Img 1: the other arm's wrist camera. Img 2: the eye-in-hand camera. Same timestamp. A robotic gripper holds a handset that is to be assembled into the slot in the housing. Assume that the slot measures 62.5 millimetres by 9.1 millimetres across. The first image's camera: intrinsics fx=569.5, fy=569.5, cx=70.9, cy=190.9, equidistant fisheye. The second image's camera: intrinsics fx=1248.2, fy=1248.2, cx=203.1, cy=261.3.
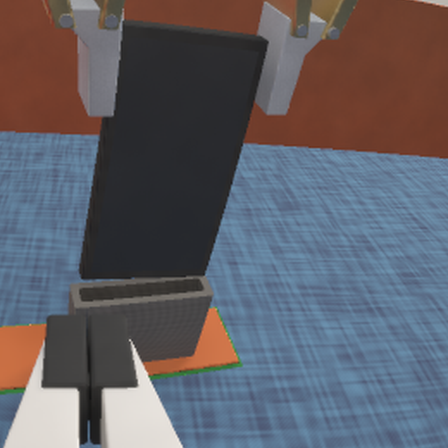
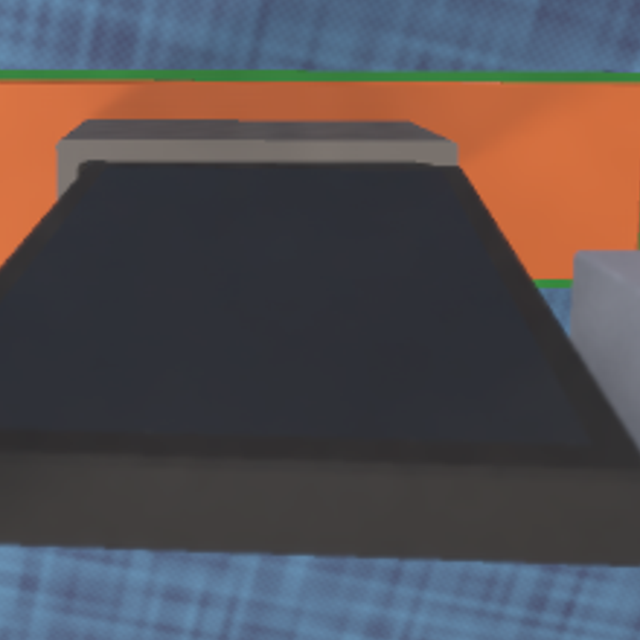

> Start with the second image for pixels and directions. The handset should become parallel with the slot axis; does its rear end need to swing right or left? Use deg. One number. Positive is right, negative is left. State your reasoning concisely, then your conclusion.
Leading end at (273,186)
50 mm back along its center line: (264,269)
If it were straight, that would be at (295,236)
The difference has a component of 30.4 px left
At about 7.99 px/mm, that's 30.4 / 7.99 = 3.8 mm
Its rear end leans asin(3.8 / 50) = 4° that way, so its leading end points right
Final answer: 4
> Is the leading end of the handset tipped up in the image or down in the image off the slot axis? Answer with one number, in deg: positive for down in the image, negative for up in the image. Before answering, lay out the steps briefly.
Leading end at (273,186)
50 mm back along its center line: (264,269)
If it were straight, that would be at (295,236)
The difference has a component of 33.4 px down in the image
At about 7.86 px/mm, that's 33.4 / 7.86 = 4.2 mm
Its rear end leans asin(4.2 / 50) = 5° that way, so its leading end points up in the image
Final answer: -5
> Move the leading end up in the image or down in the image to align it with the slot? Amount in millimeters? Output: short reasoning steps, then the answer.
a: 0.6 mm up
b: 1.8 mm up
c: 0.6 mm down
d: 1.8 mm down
Leading end at (273,186), slot at (256,187)
Gap along the axis ≈ 12.8 mm
Pushed straight in, it lands at (269,177)
Its miss has a component of 10.2 px up in the image
Scale that way ≈ 5.71 px/mm
Offset = 10.2 / 5.71 = 1.8 mm
Final answer: d
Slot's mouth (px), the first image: (142,289)
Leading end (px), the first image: (143,273)
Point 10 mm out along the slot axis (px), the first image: (145,275)
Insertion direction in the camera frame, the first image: [-0.06, 0.81, 0.58]
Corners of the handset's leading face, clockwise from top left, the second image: (91,164), (459,168), (457,208), (92,203)
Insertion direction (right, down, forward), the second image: [0.00, -0.18, 0.98]
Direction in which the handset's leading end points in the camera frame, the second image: [0.08, -0.27, 0.96]
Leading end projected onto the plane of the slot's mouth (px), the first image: (139,292)
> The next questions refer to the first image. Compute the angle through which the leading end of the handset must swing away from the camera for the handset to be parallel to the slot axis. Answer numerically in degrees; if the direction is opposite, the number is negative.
6
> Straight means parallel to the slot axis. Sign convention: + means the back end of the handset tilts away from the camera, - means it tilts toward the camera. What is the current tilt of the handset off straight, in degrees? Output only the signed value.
+6
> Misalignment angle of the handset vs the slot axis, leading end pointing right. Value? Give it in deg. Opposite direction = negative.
-2
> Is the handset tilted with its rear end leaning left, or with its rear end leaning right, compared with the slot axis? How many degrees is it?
2 degrees right
